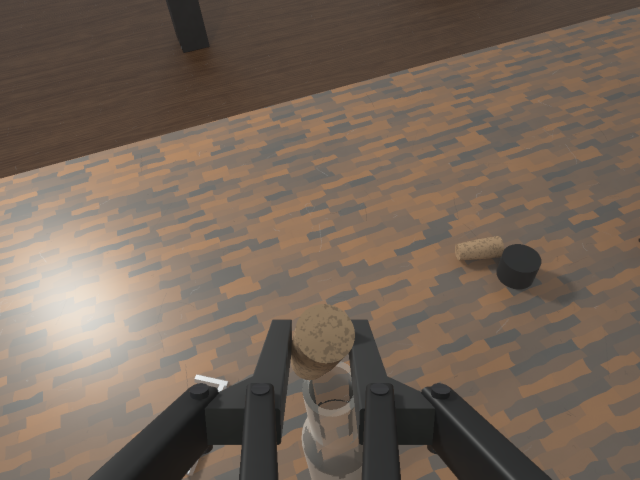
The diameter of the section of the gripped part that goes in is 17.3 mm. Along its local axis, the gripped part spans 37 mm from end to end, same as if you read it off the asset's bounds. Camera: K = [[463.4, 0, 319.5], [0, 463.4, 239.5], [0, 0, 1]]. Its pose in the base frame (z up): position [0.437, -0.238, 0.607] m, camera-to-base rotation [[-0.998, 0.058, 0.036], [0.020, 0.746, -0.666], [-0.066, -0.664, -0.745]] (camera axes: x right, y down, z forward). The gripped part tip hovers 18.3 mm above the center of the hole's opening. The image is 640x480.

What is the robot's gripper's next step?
Swing the gripped part's upper end 10.4° left and 15.4° farther from the camera, pivoting on its tip. Shift the gripped part 7.0 mm right and 3.1 mm closer to the camera. Then push it straight in.
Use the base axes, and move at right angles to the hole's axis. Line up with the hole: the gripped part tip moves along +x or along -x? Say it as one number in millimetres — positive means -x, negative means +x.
7.3
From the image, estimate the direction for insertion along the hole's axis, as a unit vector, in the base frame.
[0.00, 0.00, -1.00]
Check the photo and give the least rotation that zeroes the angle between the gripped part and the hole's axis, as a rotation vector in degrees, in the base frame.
[14, 12, 0]
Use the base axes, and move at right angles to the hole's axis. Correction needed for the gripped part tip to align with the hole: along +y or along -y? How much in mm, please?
+y, 2.3 mm
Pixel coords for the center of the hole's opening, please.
[331, 387]
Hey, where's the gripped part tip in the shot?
[309, 361]
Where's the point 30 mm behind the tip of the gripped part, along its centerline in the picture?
[321, 338]
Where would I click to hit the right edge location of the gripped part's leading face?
[327, 359]
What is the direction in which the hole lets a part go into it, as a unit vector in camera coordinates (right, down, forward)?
[0.07, 0.66, 0.75]
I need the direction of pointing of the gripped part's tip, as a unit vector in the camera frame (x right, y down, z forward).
[-0.15, 0.46, 0.87]
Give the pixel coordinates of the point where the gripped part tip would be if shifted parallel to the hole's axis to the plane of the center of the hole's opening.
[313, 382]
